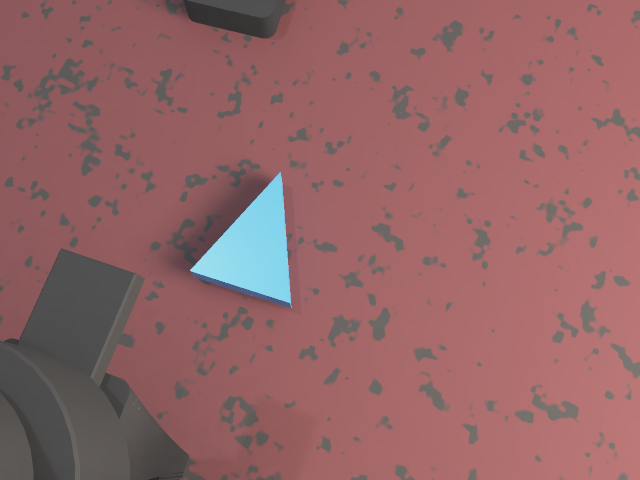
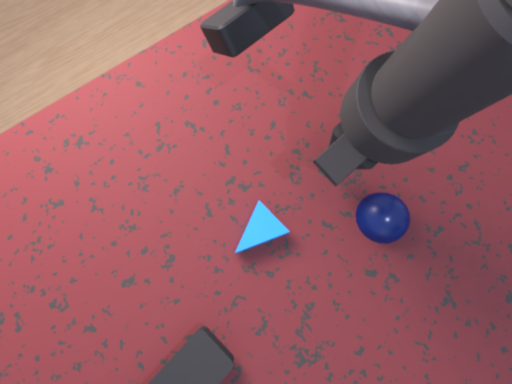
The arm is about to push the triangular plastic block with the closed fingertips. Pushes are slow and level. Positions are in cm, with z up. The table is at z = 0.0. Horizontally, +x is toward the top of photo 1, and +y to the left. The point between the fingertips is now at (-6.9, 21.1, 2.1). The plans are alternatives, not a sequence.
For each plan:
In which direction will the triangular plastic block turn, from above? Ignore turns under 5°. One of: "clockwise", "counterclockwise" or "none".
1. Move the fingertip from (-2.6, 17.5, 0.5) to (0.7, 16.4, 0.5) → counterclockwise
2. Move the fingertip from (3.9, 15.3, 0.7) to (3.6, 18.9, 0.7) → counterclockwise
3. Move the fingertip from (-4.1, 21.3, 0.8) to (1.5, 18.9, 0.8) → clockwise
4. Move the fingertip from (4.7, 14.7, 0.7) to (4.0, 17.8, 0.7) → counterclockwise
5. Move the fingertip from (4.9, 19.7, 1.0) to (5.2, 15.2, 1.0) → clockwise
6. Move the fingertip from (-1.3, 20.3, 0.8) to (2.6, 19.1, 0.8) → clockwise
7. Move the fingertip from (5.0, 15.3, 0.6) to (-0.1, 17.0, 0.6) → clockwise
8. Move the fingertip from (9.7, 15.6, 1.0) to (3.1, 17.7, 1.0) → none
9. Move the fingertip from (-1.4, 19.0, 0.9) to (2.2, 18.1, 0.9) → none
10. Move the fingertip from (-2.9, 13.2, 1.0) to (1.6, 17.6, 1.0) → clockwise
